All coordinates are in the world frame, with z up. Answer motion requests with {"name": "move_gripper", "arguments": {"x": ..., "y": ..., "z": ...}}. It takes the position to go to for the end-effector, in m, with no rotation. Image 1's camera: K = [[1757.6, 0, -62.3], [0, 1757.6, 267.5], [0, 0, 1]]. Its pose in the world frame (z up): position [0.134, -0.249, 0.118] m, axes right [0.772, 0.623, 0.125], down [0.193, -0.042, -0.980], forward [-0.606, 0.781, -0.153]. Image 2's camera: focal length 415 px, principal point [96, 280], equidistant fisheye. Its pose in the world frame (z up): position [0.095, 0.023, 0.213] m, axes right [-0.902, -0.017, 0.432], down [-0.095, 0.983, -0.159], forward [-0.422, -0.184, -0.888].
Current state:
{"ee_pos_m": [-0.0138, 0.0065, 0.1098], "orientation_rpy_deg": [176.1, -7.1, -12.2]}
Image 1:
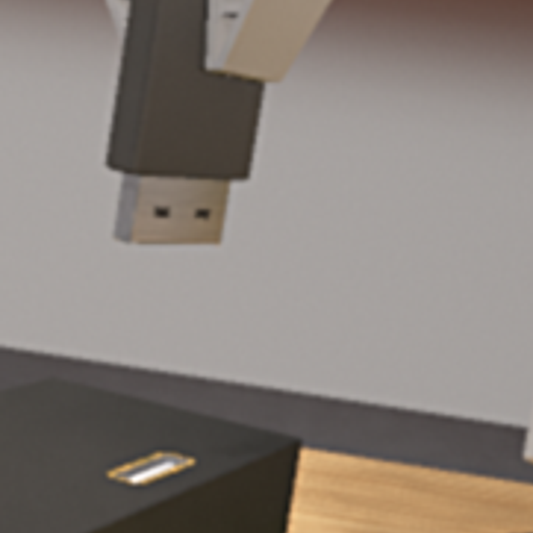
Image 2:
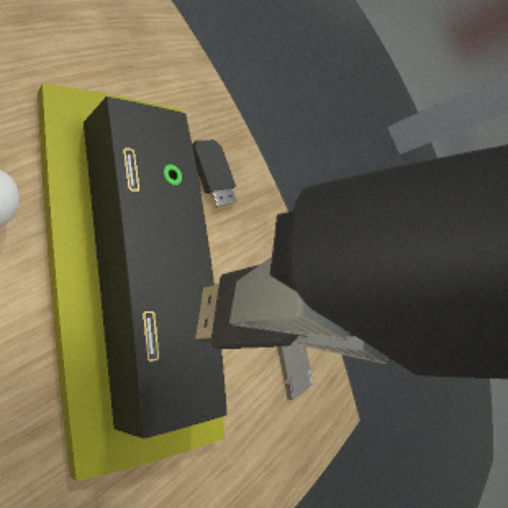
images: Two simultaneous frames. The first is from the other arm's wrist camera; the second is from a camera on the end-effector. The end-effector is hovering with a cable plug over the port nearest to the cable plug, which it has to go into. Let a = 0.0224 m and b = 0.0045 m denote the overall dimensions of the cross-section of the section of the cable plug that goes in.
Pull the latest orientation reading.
[176.1, -7.1, -12.2]

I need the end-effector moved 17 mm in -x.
{"name": "move_gripper", "arguments": {"x": -0.0308, "y": 0.0065, "z": 0.1098}}

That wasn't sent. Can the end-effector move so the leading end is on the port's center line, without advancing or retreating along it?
{"name": "move_gripper", "arguments": {"x": -0.0144, "y": 0.0136, "z": 0.1098}}
